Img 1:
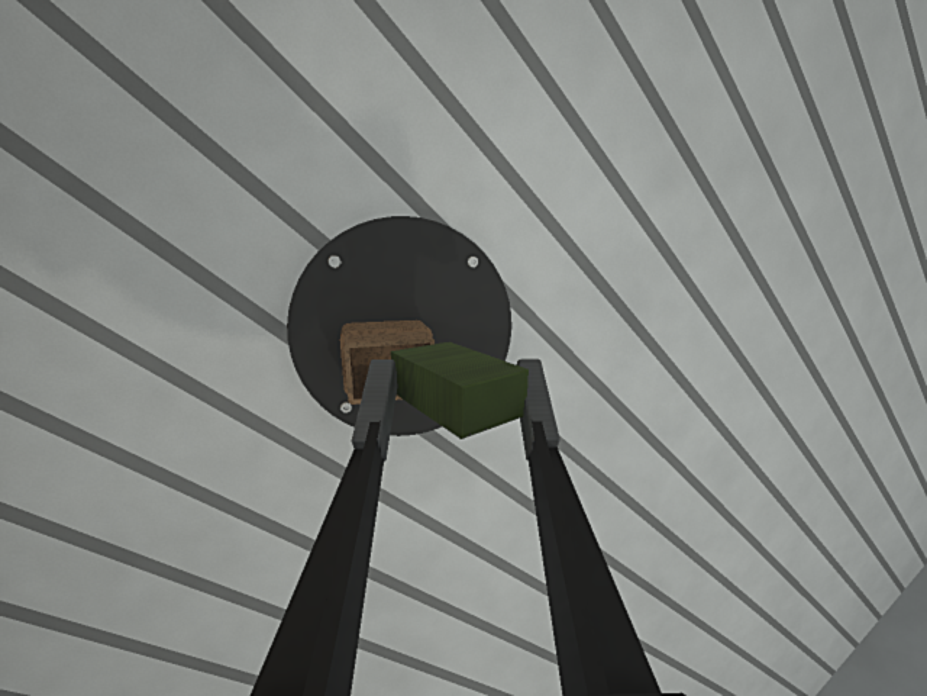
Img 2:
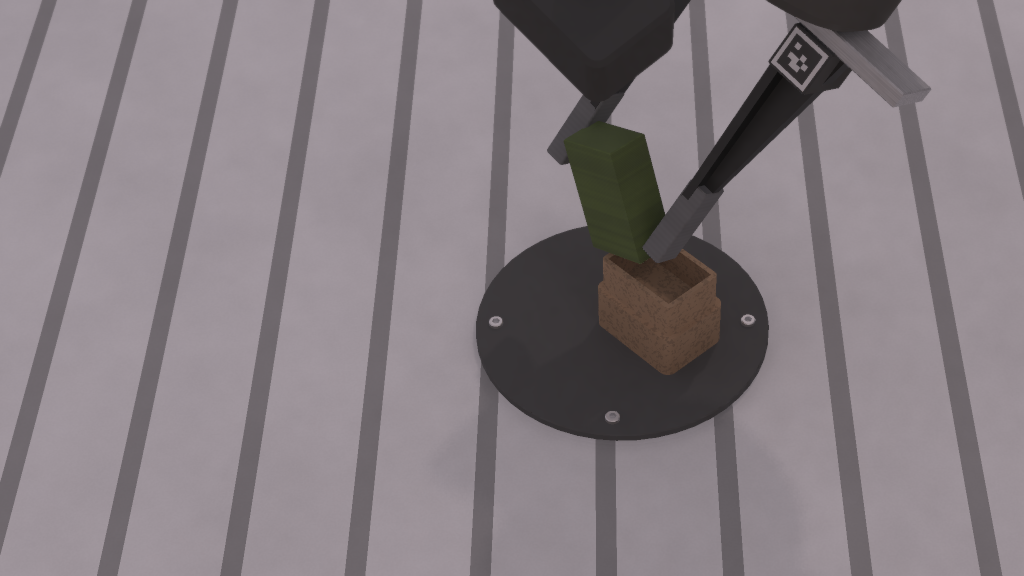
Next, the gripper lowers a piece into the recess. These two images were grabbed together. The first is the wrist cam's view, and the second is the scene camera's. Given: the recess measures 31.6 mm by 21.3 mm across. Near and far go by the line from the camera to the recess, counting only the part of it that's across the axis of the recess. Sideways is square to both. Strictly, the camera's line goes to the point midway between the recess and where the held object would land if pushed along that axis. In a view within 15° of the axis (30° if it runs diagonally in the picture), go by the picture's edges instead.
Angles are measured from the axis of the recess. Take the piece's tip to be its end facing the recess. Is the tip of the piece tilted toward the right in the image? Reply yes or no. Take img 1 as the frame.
no
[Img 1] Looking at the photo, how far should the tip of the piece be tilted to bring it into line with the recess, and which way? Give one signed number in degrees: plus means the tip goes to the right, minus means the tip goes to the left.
18°
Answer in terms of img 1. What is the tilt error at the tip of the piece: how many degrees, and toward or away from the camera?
8° toward the camera
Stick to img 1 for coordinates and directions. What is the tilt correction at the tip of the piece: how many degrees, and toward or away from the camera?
8° away from the camera
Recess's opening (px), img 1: (392, 371)
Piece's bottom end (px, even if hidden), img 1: (421, 365)
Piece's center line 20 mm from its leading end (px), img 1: (449, 379)
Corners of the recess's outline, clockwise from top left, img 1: (349, 348), (430, 343), (431, 391), (353, 399)
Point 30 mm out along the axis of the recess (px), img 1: (401, 398)
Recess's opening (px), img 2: (659, 266)
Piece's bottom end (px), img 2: (632, 245)
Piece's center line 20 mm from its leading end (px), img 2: (620, 198)
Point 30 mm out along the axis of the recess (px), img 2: (660, 206)
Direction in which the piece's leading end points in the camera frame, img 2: [0.26, 0.84, 0.48]
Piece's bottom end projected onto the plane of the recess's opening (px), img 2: (632, 254)
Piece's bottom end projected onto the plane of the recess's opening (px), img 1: (419, 362)
